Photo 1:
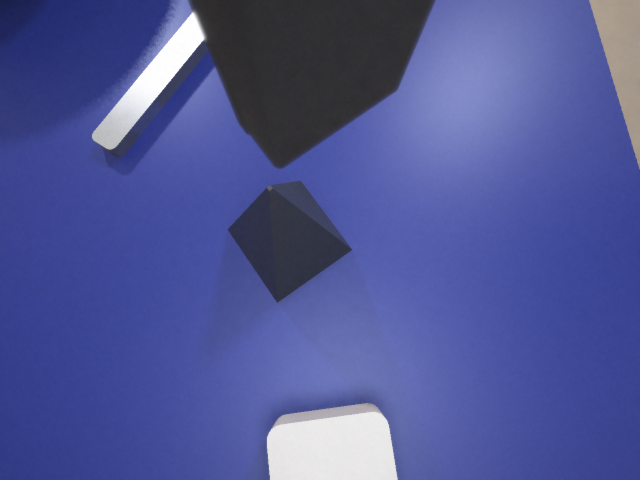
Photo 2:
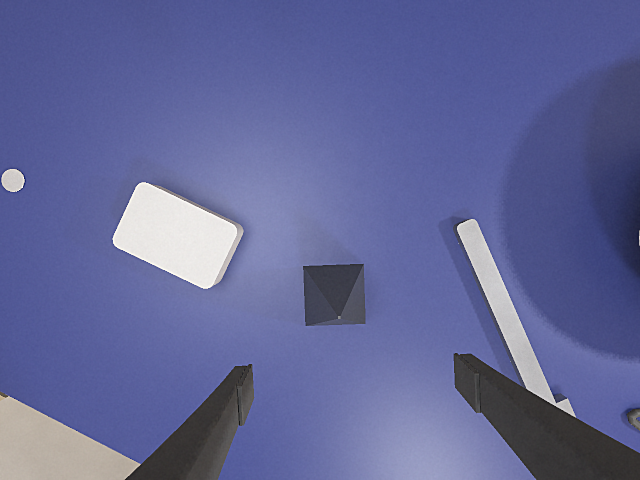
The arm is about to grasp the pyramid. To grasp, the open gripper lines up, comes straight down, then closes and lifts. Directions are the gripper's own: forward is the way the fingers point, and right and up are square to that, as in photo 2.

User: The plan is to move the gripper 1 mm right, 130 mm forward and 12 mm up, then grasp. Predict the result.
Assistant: The fingers miss it, and close on air.

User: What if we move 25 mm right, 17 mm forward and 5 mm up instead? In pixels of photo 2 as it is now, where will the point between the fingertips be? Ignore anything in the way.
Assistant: (412, 342)

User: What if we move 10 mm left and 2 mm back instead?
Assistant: (326, 379)
